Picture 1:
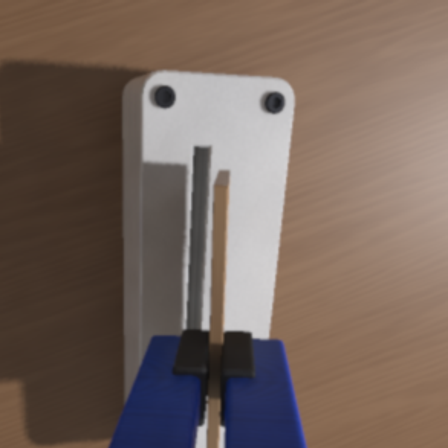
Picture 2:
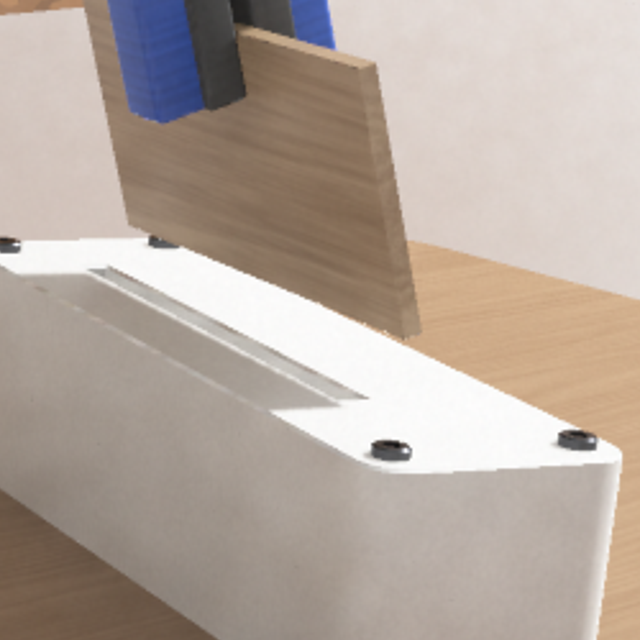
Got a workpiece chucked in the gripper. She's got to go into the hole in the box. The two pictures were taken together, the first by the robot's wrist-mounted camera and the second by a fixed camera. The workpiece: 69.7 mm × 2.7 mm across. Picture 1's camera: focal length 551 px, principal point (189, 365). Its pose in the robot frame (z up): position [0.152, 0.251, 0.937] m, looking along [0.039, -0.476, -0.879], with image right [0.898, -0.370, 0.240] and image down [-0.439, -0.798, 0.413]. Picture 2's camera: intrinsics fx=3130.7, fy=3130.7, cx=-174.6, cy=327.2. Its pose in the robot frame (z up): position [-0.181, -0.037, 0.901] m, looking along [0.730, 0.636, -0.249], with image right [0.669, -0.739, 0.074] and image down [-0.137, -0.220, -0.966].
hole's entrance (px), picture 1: (195, 287)
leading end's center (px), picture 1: (219, 310)
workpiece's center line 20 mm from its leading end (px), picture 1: (217, 337)
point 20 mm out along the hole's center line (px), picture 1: (216, 312)
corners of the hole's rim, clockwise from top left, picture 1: (193, 146), (209, 147), (196, 402), (183, 404)
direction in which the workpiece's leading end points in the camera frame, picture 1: [0.08, -0.40, 0.91]
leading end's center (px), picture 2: (265, 276)
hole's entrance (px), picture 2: (214, 327)
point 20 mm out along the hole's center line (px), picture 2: (229, 184)
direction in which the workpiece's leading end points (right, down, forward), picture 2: [0.22, 0.91, 0.35]
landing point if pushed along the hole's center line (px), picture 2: (258, 333)
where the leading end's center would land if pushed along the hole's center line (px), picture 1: (211, 301)
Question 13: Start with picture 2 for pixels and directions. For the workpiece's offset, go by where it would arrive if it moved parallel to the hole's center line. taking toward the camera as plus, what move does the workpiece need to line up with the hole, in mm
-0.8 mm
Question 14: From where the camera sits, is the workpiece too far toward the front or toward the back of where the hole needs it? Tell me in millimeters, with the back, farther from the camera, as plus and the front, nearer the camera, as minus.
-0.8 mm
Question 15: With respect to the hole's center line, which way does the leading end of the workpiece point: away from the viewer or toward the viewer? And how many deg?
9° away
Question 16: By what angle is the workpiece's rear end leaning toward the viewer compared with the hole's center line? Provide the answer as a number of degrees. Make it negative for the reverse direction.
9
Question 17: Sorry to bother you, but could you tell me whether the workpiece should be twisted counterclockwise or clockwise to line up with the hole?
Clockwise
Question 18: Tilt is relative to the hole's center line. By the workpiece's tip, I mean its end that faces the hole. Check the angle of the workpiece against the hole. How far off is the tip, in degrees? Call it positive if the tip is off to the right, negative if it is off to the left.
+16°
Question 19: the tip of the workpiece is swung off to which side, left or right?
right
